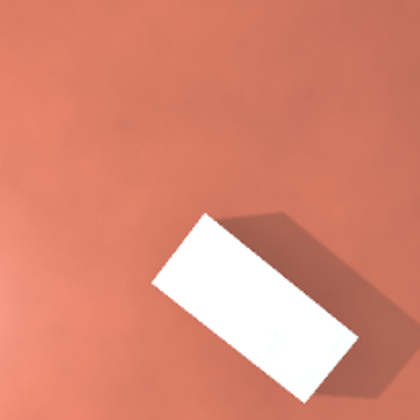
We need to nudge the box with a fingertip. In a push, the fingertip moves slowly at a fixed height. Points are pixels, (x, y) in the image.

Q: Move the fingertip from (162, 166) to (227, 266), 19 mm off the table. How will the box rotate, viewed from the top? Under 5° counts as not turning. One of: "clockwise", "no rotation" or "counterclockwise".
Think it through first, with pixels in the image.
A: In the image, it goes mostly down.
The center of mass is at (256, 309).
The push's line passes through the center of mass.
Pushing down, through the center of mass, slides it with almost no turn.
Answer: no rotation
